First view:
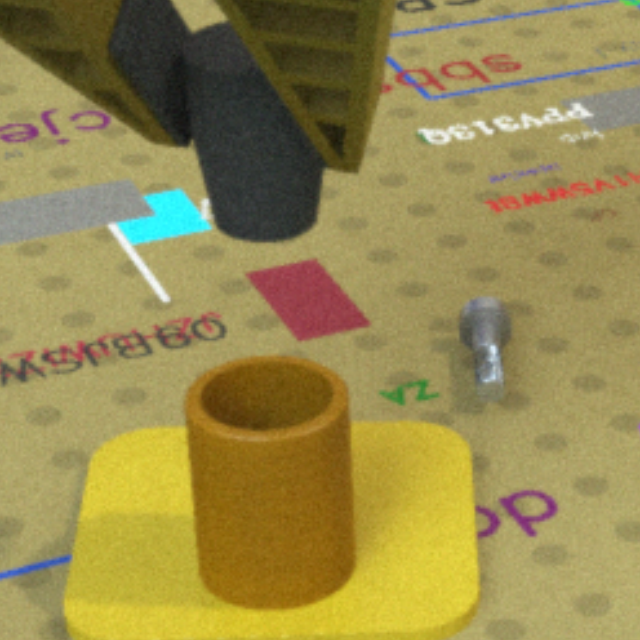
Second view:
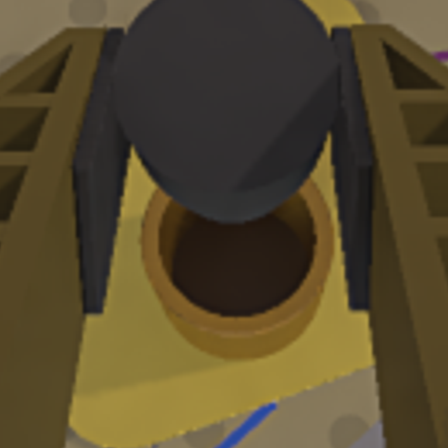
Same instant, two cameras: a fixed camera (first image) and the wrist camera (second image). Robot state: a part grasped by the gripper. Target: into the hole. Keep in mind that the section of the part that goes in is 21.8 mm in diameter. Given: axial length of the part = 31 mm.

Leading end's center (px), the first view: (266, 219)
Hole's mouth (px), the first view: (267, 395)
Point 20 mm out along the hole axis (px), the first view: (260, 294)
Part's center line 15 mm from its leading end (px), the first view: (261, 137)
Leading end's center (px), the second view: (232, 154)
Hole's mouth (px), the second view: (237, 239)
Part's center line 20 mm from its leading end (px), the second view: (228, 110)
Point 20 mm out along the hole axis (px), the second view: (234, 211)
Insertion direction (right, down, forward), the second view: [-0.01, 0.28, 0.96]
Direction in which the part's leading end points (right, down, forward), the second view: [-0.01, 0.28, 0.96]
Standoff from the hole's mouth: 32.0 mm
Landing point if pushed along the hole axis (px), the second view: (236, 208)
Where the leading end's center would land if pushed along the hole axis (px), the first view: (276, 382)

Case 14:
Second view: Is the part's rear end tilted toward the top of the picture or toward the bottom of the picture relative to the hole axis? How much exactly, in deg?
0 degrees

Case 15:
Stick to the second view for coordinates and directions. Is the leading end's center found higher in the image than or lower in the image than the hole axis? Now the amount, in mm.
4.5 mm higher

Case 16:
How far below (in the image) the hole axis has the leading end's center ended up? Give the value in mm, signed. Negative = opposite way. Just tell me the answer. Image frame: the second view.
-4.5
